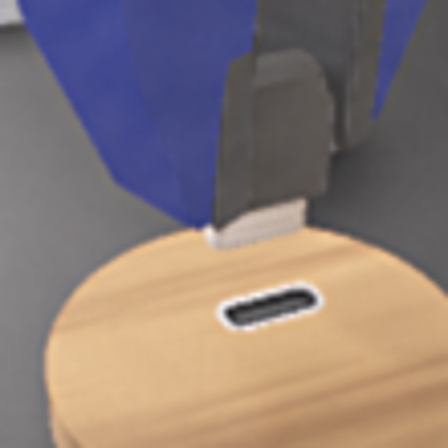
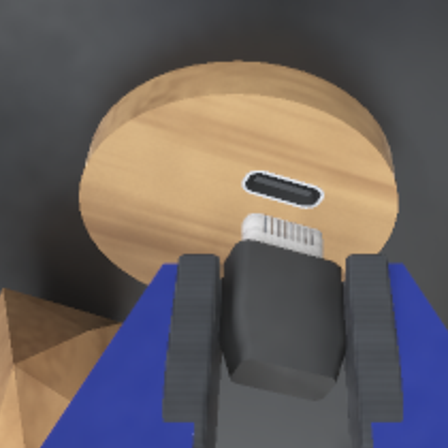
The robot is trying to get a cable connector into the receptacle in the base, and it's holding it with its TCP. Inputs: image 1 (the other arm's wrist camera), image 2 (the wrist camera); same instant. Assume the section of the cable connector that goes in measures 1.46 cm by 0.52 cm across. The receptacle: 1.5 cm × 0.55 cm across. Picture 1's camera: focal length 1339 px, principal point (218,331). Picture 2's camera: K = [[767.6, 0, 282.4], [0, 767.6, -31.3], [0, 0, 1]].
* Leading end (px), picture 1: (254,232)
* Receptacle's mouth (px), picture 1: (270,306)
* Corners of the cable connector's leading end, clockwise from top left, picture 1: (201,234), (292,211), (307,231), (215,254)
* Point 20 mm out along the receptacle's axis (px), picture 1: (277,197)
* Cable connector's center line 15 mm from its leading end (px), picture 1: (259,145)
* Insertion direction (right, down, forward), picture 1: [-0.02, 0.75, 0.66]
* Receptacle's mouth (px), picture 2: (283,189)
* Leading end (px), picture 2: (282,229)
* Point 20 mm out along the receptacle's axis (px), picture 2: (283,282)
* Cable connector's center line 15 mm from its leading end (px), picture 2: (283,306)
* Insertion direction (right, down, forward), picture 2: [0.00, -0.55, 0.83]
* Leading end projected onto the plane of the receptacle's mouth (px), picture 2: (282,176)
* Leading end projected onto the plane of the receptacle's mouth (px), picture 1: (251,296)
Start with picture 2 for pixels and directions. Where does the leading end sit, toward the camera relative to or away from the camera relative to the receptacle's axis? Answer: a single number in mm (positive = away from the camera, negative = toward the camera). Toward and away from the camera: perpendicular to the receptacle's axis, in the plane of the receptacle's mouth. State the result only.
-4
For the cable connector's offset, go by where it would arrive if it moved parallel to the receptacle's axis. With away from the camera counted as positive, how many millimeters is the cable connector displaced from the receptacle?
-4 mm
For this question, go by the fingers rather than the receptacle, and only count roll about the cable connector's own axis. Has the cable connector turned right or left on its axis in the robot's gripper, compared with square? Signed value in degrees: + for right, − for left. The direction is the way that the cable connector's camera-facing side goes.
23
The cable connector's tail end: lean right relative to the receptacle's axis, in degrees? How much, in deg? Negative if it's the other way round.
0
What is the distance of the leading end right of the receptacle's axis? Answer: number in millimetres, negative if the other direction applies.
0
